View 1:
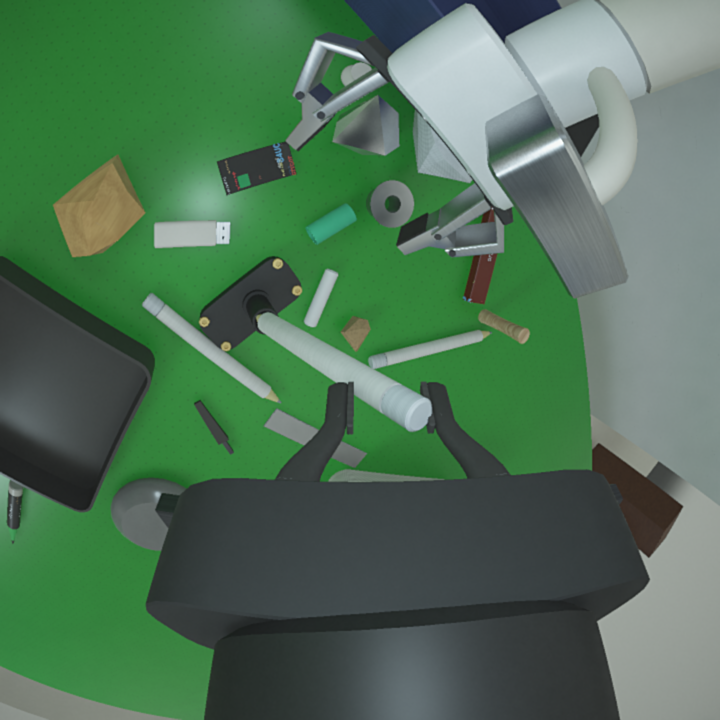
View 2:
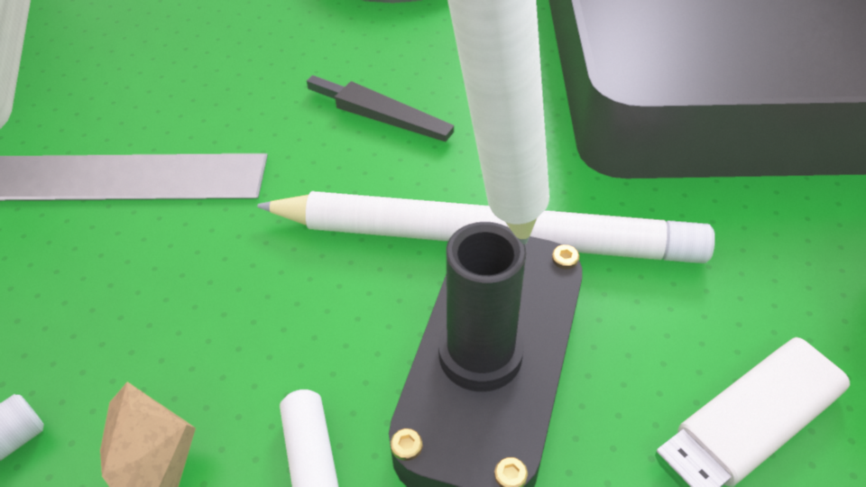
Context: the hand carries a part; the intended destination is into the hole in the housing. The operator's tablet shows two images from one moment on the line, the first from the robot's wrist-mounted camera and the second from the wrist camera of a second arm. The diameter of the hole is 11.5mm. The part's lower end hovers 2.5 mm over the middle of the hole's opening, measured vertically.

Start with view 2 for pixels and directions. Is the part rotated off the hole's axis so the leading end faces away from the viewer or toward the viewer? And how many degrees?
away, 11°
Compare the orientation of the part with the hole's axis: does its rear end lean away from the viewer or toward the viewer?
toward
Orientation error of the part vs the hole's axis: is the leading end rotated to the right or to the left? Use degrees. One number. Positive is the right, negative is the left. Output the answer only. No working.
7
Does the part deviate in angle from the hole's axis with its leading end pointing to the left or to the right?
right
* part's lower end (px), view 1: (256,316)
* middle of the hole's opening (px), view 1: (266,321)
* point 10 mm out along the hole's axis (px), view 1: (268,327)
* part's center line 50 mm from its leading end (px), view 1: (295,340)
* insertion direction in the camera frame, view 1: [-0.39, -0.40, 0.83]
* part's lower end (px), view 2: (524,242)
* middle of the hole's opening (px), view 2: (486,249)
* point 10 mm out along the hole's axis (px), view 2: (487,216)
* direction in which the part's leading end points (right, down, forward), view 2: [0.17, 0.49, 0.85]
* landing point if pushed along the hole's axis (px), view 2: (523,250)
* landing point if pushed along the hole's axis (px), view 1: (256,314)
